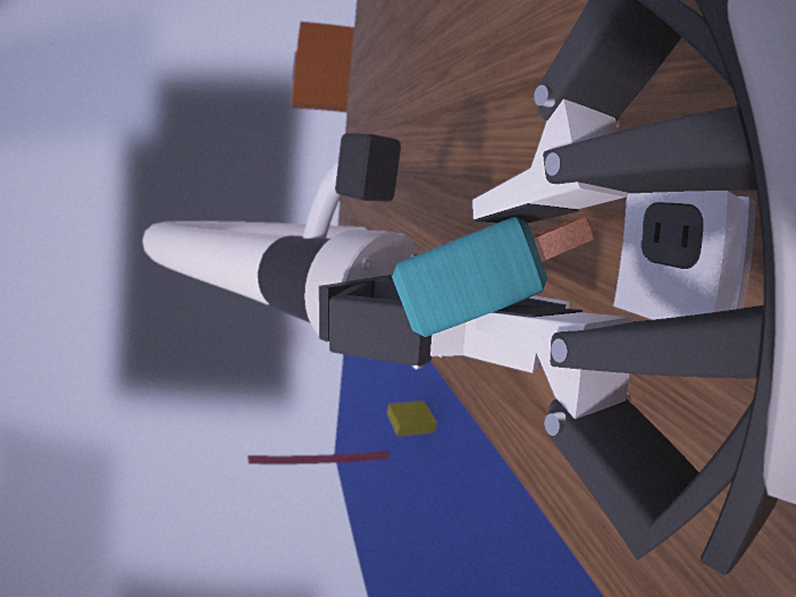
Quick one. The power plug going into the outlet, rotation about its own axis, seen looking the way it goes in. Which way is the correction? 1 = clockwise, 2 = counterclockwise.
1
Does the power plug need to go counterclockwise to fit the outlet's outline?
No
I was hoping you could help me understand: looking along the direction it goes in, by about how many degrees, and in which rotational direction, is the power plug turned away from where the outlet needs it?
11° counterclockwise
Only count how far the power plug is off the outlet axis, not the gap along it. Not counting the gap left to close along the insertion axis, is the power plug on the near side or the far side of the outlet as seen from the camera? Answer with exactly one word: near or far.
far
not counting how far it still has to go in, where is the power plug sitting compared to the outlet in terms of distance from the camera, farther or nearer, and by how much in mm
farther, 4 mm
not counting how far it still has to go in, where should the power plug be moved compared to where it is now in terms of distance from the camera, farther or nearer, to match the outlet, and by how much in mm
nearer, 4 mm
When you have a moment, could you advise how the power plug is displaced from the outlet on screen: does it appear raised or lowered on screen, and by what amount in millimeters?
Lowered, 3 mm
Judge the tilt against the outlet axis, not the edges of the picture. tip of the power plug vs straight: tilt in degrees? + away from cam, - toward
-22°
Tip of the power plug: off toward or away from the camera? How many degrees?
Toward, 22°
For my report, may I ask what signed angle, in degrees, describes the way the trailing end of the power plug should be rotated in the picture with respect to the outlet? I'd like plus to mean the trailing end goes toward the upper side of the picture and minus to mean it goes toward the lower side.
+28°
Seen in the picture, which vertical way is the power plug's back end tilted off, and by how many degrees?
Down, 28°
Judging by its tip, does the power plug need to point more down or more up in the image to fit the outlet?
down
